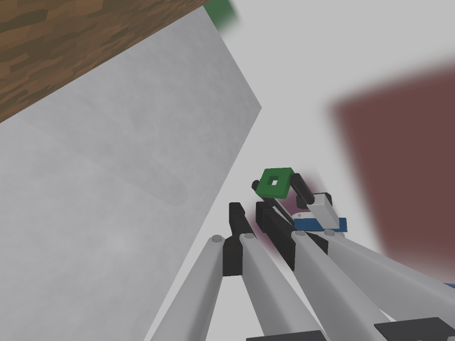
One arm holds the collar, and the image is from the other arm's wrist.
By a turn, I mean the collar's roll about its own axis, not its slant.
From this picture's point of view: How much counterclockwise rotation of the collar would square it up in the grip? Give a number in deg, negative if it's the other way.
11
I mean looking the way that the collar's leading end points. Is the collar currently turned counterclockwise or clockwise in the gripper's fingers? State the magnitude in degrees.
Counterclockwise, 11 degrees
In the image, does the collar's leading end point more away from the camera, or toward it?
Toward
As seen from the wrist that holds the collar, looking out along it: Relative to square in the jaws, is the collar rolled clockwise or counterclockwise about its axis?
Counterclockwise
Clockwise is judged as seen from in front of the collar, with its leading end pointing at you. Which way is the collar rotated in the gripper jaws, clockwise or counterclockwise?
Clockwise
